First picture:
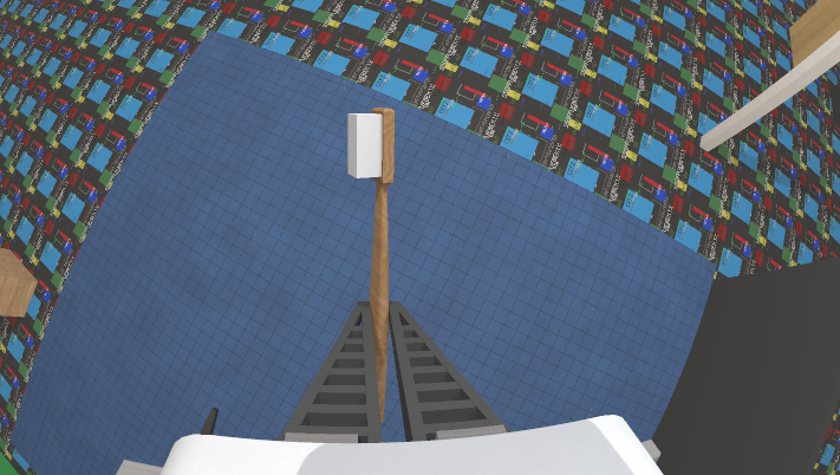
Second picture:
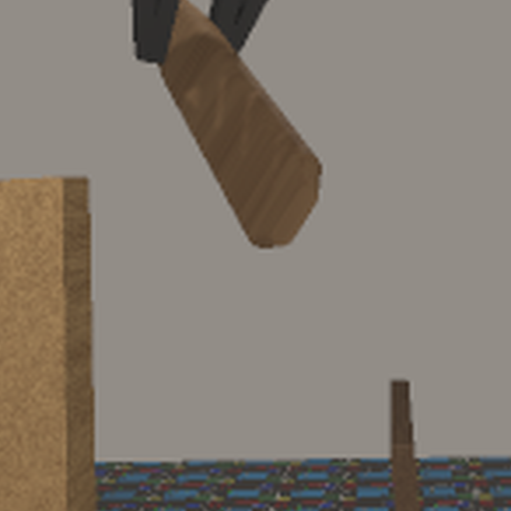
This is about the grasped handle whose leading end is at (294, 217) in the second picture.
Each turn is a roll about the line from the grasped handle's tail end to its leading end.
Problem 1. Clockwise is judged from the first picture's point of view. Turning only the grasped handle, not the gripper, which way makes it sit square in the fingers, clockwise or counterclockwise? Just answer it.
clockwise
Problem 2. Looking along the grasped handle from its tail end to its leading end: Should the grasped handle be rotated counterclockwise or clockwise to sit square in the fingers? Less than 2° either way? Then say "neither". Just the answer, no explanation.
clockwise
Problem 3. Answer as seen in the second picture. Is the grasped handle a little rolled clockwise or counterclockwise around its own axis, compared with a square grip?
clockwise
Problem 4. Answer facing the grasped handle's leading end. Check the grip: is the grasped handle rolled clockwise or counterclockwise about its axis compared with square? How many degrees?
clockwise, 19°
